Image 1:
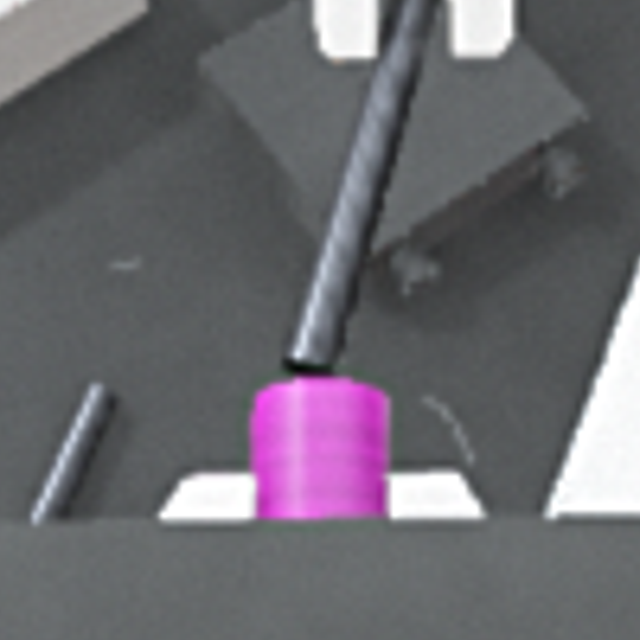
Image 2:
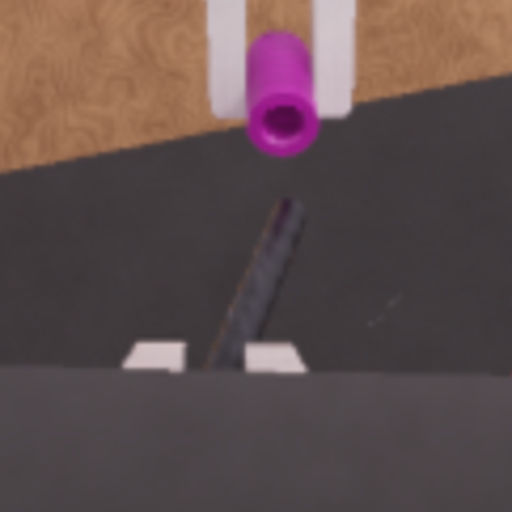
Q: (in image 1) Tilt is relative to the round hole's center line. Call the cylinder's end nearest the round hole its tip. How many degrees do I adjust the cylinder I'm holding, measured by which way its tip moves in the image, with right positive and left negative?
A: 16°
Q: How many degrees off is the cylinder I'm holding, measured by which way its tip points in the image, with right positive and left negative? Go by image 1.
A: -16°
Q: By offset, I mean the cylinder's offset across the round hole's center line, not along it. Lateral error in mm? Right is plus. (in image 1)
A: -1 mm
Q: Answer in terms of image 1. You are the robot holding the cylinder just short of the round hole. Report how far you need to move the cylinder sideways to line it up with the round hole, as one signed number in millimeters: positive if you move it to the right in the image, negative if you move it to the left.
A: +1 mm
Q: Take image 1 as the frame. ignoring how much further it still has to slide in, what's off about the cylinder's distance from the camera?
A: it's too far
